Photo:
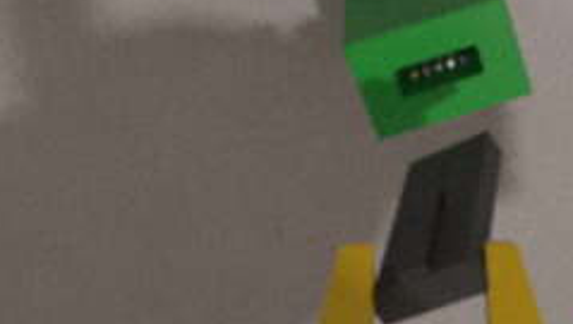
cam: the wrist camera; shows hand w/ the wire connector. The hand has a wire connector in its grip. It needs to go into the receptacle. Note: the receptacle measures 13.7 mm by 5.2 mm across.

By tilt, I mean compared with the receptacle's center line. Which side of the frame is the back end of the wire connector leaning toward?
Left
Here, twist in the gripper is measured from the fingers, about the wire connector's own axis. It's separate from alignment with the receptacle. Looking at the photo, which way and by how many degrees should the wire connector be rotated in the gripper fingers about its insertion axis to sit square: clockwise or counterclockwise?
clockwise, 31°
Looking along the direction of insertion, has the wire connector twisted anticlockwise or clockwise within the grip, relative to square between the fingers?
anticlockwise
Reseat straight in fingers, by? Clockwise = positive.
+31°
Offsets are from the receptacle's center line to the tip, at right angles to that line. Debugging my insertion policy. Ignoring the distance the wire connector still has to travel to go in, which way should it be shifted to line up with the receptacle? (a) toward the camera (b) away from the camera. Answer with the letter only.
a
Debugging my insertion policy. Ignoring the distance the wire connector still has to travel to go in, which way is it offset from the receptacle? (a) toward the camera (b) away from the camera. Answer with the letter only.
b
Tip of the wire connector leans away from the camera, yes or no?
No
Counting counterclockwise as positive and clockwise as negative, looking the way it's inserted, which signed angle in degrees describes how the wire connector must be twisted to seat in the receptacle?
-13°
